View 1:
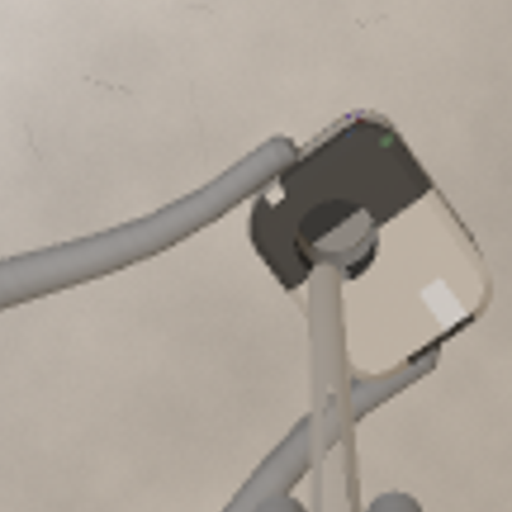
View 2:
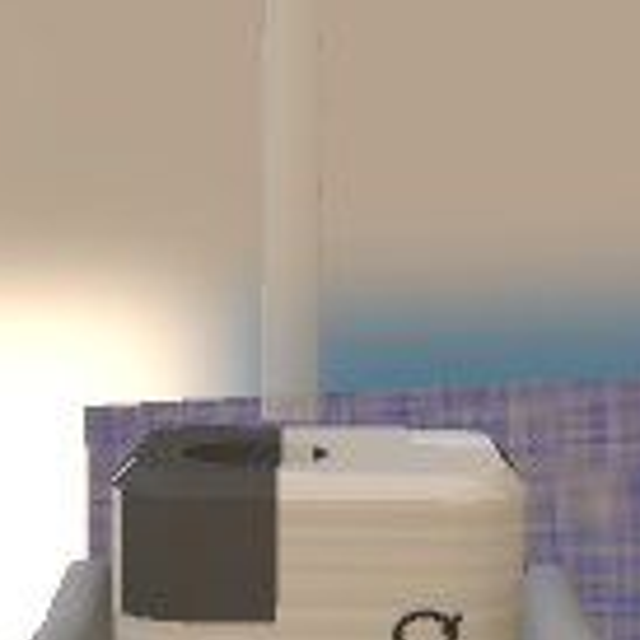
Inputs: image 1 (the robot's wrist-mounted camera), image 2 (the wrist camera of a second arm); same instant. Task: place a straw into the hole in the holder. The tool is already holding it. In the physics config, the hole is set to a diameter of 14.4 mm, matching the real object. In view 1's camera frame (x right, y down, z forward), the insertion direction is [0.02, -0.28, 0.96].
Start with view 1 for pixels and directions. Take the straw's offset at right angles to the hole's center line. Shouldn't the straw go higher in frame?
Yes
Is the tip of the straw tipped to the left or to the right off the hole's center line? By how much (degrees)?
0°
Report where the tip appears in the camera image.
(324, 278)
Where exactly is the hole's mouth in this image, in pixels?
(336, 241)
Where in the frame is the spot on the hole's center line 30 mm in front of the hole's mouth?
(339, 275)
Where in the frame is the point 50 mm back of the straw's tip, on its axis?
(328, 347)
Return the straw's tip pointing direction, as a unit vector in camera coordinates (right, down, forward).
[0.02, -0.28, 0.96]
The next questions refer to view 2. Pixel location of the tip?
(290, 416)
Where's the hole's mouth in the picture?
(256, 452)
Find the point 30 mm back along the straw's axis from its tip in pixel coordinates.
(294, 87)
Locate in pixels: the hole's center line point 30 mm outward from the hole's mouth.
(258, 136)
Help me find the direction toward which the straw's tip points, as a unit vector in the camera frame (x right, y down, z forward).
[-0.01, 0.98, 0.22]
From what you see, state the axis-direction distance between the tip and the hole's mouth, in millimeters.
4 mm
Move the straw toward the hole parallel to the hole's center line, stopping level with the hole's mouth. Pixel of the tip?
(289, 462)
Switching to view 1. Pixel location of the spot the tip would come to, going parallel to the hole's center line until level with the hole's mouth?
(324, 274)
